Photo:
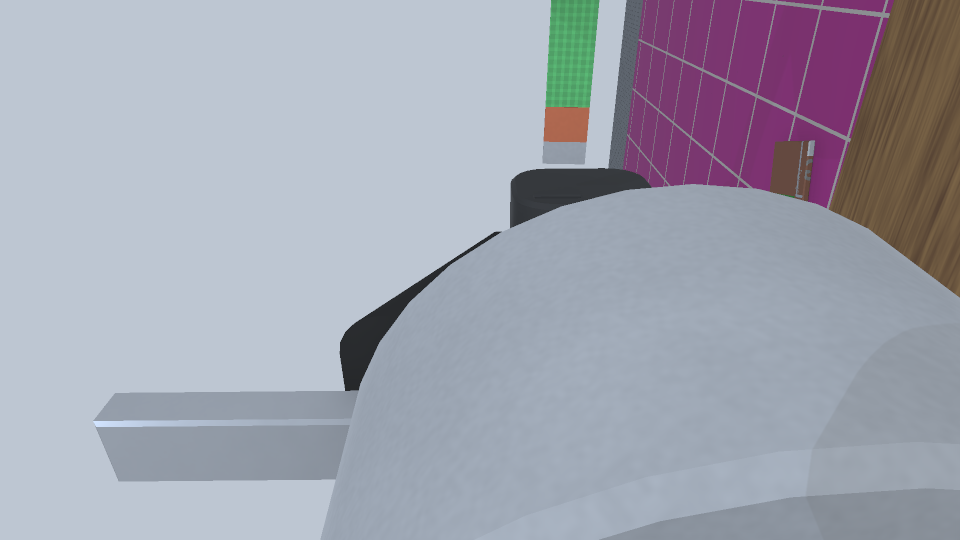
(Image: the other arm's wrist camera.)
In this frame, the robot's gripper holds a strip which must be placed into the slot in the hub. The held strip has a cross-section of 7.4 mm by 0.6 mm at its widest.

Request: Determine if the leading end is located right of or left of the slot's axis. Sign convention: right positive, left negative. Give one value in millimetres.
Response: 0.6

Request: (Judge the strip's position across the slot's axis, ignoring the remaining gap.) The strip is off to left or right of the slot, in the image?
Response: Right

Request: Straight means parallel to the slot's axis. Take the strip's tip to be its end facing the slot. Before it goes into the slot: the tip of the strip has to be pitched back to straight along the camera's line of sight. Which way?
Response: Toward the lens

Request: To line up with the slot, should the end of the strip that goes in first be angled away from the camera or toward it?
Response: toward

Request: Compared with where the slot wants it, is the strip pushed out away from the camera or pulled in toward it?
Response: Pushed out

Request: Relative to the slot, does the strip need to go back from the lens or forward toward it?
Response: Forward toward the lens, 1.2 mm.

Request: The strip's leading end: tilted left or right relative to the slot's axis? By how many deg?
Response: 1° left

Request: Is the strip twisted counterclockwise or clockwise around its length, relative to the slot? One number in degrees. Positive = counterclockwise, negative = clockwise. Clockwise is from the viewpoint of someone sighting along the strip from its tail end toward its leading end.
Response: -3
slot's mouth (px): (557, 196)
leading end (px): (563, 163)
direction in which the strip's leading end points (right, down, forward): [0.00, 0.87, 0.50]
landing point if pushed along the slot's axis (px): (561, 194)
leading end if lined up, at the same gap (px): (559, 165)
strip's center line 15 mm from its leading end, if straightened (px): (568, 75)
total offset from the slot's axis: 1.3 mm
